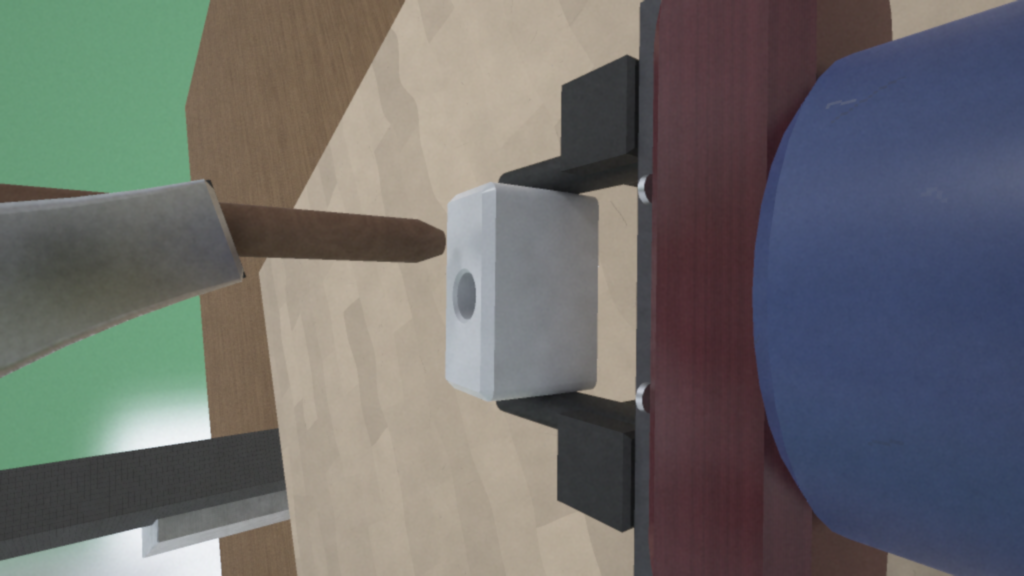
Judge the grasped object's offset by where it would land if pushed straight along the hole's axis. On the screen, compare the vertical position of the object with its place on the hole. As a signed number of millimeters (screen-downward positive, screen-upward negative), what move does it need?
+12 mm

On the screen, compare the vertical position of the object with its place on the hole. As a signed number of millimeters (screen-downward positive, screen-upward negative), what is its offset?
-12 mm

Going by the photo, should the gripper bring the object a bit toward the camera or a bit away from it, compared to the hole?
A bit toward the camera, 4 mm.

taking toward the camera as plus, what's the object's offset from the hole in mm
-4 mm
